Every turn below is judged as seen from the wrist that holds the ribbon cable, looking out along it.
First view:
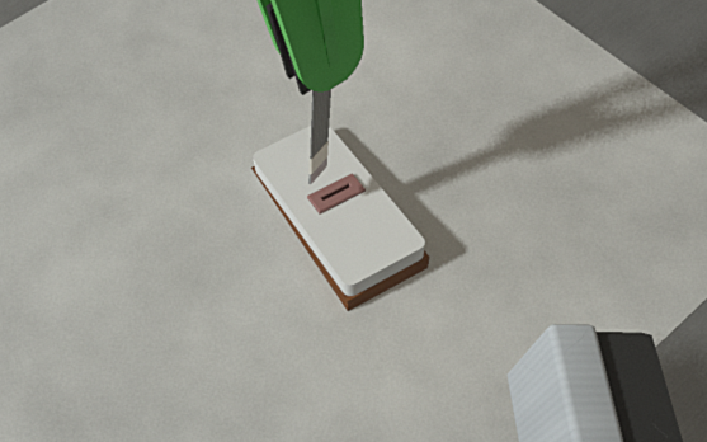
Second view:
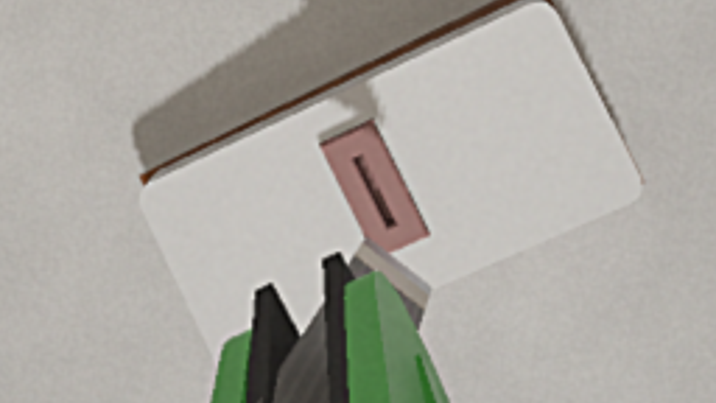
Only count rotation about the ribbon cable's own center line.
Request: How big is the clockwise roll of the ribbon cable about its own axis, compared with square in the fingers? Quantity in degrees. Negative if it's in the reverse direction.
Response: -29

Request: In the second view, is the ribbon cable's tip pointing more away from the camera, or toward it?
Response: Away
